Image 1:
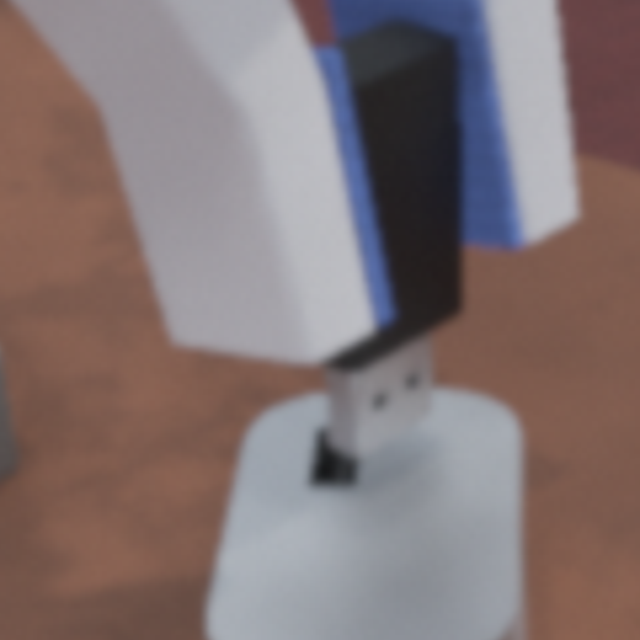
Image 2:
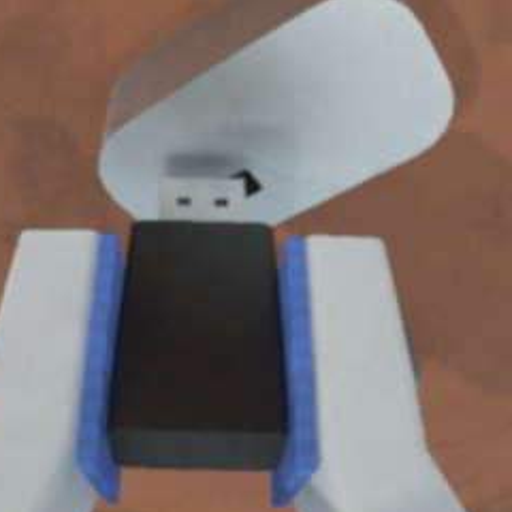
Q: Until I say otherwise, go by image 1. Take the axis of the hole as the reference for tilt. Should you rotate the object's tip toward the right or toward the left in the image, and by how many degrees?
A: Toward the right, 2°
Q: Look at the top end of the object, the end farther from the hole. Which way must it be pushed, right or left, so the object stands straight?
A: Left
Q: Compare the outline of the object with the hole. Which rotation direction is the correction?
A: Counterclockwise
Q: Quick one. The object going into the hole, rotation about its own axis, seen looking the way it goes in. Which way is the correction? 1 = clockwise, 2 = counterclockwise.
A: 2
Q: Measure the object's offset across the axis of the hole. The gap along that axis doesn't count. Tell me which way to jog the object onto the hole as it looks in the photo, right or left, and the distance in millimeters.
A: Left, 5.1 millimeters
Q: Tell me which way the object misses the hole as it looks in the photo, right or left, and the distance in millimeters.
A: Right, 5.1 millimeters
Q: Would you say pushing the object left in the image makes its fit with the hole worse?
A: No
